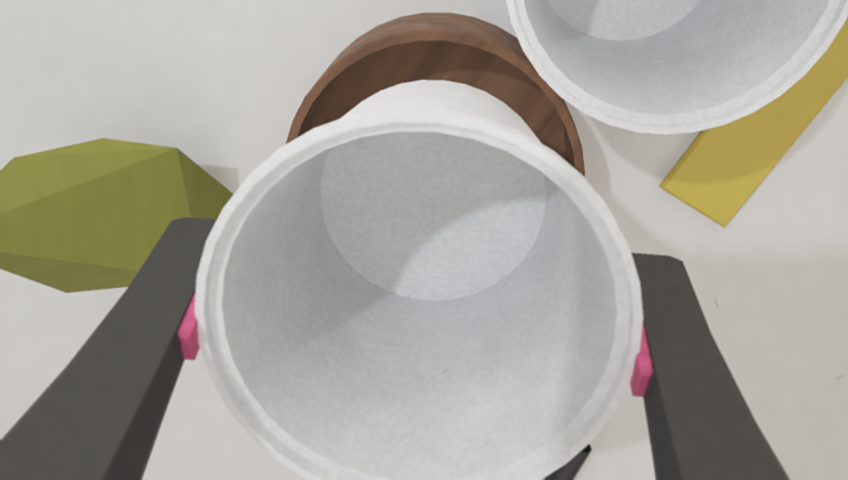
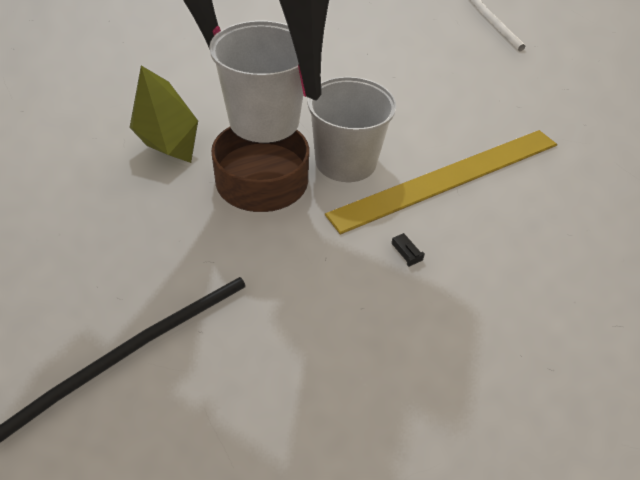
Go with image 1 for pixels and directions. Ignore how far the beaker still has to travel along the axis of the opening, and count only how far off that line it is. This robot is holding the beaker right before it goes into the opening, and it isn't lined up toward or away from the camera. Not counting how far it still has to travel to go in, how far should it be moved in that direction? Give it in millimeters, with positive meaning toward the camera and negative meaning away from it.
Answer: -4 mm

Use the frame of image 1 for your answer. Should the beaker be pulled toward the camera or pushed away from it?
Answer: pushed

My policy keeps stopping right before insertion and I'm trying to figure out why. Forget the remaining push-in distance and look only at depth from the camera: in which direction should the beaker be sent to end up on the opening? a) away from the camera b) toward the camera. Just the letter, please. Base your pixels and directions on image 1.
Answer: a
